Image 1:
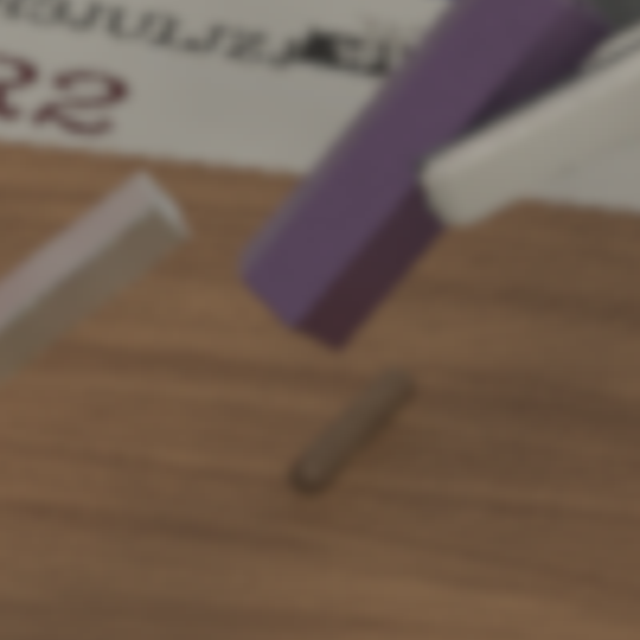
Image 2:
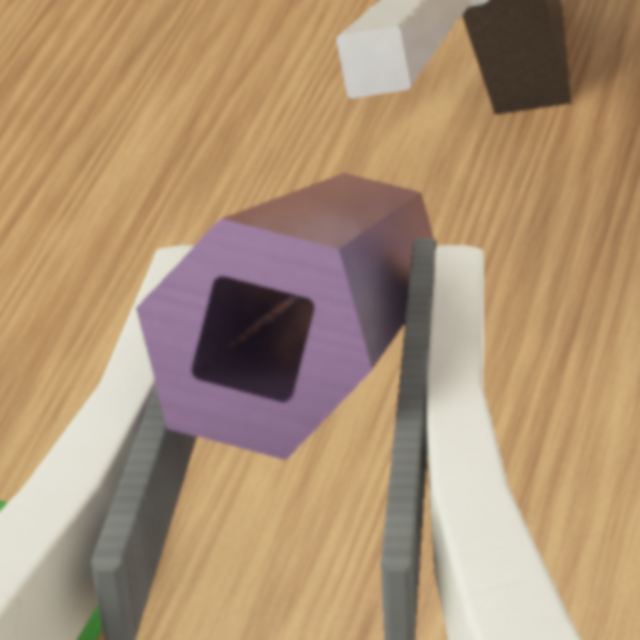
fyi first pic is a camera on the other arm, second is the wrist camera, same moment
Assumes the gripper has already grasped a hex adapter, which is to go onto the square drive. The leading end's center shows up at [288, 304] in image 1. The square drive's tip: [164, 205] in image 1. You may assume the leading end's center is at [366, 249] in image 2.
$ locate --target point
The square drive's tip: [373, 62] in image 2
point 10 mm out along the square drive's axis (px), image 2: [352, 85]
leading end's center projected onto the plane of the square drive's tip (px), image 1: [269, 319]

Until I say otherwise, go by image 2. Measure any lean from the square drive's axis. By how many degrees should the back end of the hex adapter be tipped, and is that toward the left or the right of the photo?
2°, toward the left.

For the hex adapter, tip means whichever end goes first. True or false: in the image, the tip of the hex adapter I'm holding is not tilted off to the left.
False
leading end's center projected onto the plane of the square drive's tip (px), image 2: [371, 240]
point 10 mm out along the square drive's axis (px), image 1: [239, 147]
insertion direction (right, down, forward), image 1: [-0.79, 0.58, 0.21]
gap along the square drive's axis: 3 mm
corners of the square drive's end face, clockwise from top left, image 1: [139, 170], [174, 205], [189, 240], [153, 205]

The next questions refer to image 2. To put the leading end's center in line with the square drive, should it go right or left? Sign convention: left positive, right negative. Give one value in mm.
0

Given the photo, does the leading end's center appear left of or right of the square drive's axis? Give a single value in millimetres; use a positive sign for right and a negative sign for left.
0
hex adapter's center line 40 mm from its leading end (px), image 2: [269, 325]

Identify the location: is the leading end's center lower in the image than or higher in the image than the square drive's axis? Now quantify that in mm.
lower, 18 mm

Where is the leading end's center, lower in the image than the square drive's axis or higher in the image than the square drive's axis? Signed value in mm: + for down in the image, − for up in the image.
18

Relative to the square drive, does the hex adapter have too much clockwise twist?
Yes.

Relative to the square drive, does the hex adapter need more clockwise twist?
No.
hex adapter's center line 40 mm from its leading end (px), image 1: [530, 17]

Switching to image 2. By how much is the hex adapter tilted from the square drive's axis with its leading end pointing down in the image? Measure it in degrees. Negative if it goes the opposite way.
13
